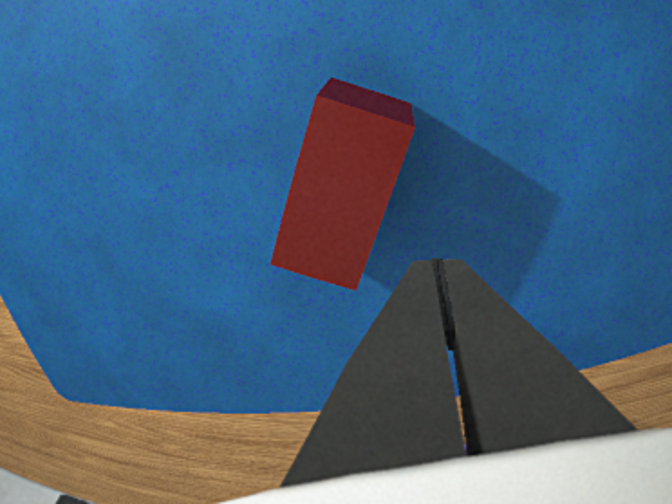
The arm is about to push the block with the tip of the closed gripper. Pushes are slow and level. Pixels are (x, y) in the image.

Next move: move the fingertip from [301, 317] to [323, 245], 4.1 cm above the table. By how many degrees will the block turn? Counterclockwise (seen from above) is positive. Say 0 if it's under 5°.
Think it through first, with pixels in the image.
In the image, it goes mostly up.
The center of mass is at [342, 181]. Projected to the push's height, it's at [338, 196].
The push's line passes through the center of mass.
Pushing up, through the center of mass, slides it with almost no turn.
Answer: 0
